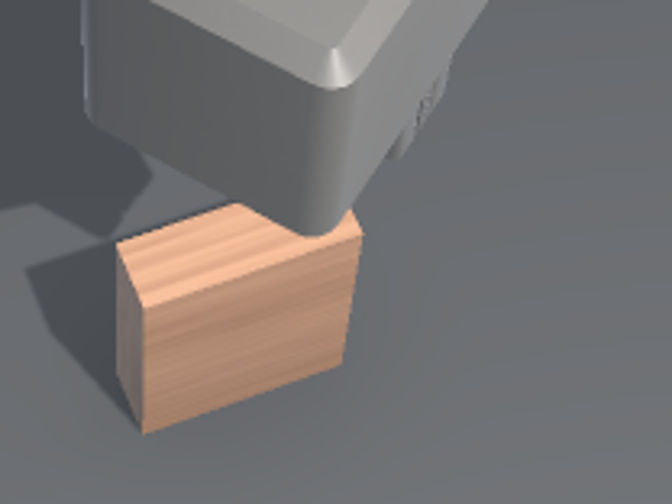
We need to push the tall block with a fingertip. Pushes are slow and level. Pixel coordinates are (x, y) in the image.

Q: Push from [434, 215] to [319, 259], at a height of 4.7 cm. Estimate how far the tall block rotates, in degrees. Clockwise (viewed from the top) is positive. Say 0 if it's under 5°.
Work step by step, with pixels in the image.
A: In the image, it goes mostly left.
The center of mass is at [234, 307]. Projected to the push's height, it's at [235, 292].
The push's line passes through the center of mass.
Pushing left, through the center of mass, slides it with almost no turn.
Answer: 0
